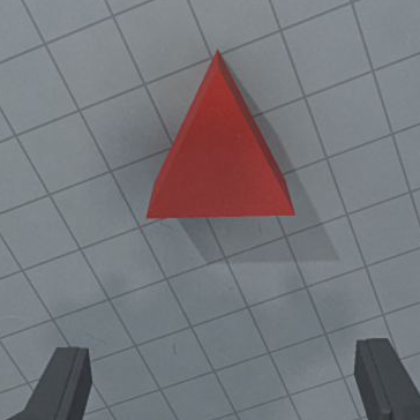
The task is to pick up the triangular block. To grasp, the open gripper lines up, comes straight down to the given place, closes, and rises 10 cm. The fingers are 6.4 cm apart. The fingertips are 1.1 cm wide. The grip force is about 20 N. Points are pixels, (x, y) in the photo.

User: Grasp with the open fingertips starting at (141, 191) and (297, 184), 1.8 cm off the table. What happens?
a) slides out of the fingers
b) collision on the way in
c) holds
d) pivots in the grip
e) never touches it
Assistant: c
